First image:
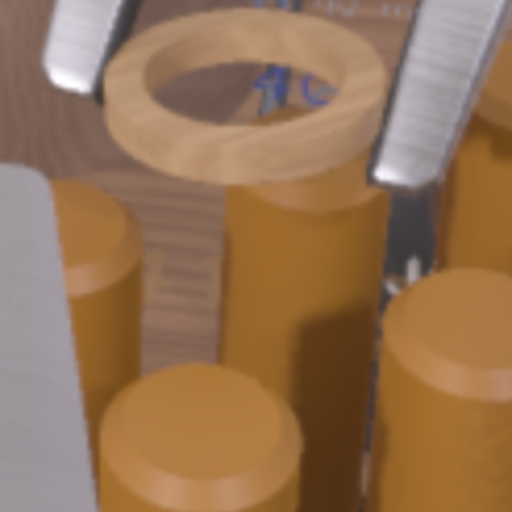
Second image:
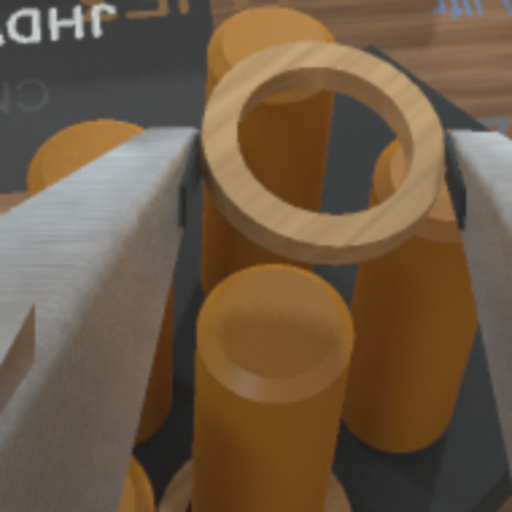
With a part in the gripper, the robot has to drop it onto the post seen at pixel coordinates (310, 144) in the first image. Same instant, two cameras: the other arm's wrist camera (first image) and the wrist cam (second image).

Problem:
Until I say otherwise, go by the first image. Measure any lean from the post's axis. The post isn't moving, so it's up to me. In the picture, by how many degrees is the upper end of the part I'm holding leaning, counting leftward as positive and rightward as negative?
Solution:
4.2°
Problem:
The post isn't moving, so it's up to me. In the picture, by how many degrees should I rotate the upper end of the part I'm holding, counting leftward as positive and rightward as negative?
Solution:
-4.2°
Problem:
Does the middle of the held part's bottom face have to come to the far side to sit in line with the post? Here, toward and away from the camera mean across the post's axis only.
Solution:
yes
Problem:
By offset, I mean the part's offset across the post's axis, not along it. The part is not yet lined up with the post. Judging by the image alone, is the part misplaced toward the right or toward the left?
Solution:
Toward the left
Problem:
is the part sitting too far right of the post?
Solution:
no
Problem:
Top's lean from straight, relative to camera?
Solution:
4.8° away from the camera.
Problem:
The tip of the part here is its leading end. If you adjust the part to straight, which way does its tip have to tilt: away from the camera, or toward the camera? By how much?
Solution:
Away from the camera, 4.8 degrees
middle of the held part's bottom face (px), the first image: (245, 110)
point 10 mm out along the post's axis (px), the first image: (316, 71)
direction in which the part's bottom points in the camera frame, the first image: [0.05, 0.92, 0.38]
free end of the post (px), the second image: (276, 322)
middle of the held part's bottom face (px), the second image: (319, 158)
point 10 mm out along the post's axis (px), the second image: (281, 274)
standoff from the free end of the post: 13 mm
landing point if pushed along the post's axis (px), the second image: (311, 223)
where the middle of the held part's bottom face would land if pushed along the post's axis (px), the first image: (239, 211)
